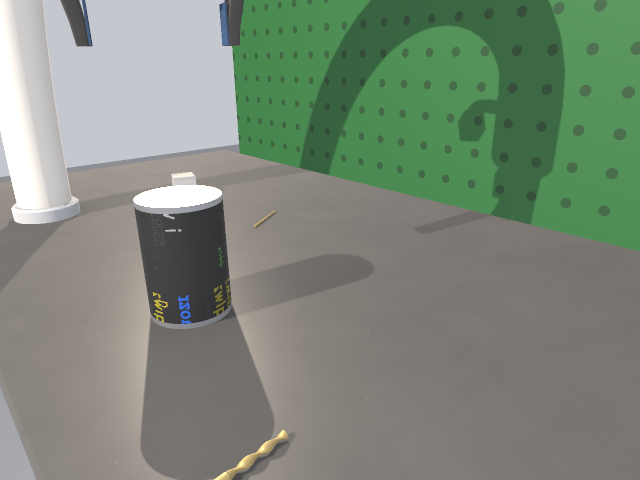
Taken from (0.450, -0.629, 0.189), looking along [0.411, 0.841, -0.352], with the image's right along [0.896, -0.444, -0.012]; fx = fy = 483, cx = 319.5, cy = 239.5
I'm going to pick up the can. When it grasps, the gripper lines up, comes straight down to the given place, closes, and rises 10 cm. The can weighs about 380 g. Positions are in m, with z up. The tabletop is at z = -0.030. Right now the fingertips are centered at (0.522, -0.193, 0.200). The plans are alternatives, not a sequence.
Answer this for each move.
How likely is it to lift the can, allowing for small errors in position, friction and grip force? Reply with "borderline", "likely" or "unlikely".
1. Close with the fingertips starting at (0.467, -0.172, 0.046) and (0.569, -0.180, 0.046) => unlikely
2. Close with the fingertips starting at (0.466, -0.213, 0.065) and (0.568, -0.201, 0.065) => likely
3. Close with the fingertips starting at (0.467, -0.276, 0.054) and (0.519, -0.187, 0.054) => unlikely
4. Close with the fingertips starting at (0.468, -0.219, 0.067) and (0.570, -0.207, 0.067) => likely
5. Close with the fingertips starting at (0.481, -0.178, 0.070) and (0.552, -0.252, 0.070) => likely
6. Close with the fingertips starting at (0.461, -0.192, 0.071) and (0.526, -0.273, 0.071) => borderline
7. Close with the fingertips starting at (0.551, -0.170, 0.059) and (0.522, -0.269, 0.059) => likely
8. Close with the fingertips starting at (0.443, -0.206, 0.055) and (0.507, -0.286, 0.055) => unlikely
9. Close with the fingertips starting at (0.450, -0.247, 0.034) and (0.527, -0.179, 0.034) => unlikely
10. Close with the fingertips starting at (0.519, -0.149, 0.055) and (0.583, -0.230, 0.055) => unlikely
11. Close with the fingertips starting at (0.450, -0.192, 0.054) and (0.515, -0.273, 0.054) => unlikely
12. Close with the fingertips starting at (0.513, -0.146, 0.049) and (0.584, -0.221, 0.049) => unlikely
